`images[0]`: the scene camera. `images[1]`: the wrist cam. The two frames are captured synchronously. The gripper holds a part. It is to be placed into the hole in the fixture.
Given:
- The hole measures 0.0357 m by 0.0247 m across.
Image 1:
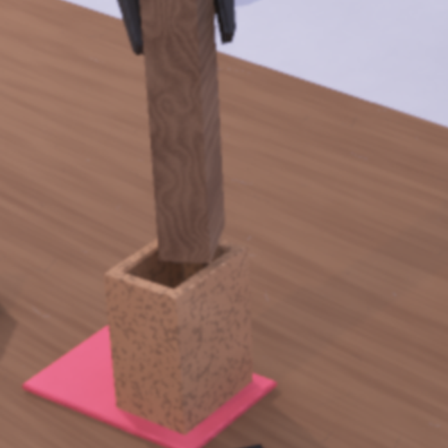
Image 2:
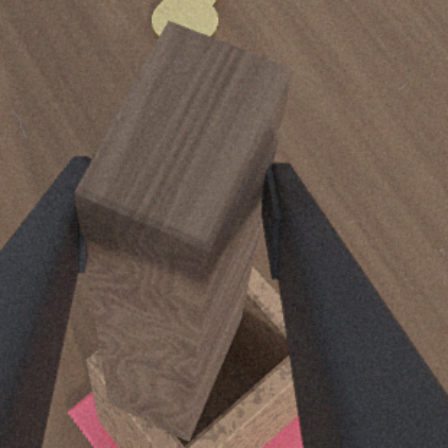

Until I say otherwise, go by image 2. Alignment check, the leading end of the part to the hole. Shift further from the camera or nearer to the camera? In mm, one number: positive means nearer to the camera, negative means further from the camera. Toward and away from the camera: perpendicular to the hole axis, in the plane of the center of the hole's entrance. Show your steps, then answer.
Image 2: tip at (176, 360), hole at (208, 354)
Image 1: tip at (192, 244), hole at (176, 260)
Let g be the gap along the axis, d the offset away from image 2's camera, and s the offset to the right in image 2
s ≈ -7.3 mm
In image 2 it looks -2.4 mm out along the axis: 0.27 g + 0.96 d + 0.05 s = -2.4
In image 1 it looks 5.7 mm out along the axis: 0.88 g - 0.48 d - 0.04 s = 5.7
Solving: g = 4.3 mm, d = -3.3 mm
Answer: -3.3
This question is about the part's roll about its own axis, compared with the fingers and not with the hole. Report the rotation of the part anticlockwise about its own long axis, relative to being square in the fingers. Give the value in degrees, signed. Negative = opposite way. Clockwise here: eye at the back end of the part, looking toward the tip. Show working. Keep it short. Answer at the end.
Across its tip, its midline runs from (141, 344) to (212, 377)
Square in the fingers, that would run from (137, 359) to (216, 362)
So it's rolled about 23° clockwise
Answer: -23
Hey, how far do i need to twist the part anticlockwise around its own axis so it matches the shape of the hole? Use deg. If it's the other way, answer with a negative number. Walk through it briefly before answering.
Across its tip, its midline runs from (141, 344) to (212, 377)
Matched to the hole, that would run from (151, 330) to (202, 391)
So it's rolled about 26° anticlockwise
Answer: -26
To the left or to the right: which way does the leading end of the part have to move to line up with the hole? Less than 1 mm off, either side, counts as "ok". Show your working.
Tip at (176, 360), hole at (208, 354)
Gap along the axis ≈ 4.4 mm
Pushed straight in, it lands at (176, 365)
Its miss has a component of 30.5 px to the left
Scale that way ≈ 4.17 px/mm
Offset = 30.5 / 4.17 = 7.3 mm
Answer: Right
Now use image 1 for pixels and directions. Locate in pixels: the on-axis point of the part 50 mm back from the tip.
(185, 127)
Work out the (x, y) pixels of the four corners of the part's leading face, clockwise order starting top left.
(177, 225), (222, 227), (209, 263), (161, 261)
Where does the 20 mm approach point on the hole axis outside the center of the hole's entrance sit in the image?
(173, 214)
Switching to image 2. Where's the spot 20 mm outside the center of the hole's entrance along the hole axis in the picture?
(211, 329)
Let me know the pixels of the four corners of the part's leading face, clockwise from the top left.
(166, 289), (237, 320), (187, 437), (113, 402)
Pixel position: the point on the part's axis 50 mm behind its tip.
(179, 289)
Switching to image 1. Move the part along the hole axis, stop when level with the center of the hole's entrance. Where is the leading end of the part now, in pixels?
(193, 254)
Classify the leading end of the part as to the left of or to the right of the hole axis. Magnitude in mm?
Right, 7.0 mm
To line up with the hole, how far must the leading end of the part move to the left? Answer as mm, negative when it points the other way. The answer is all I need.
7.0
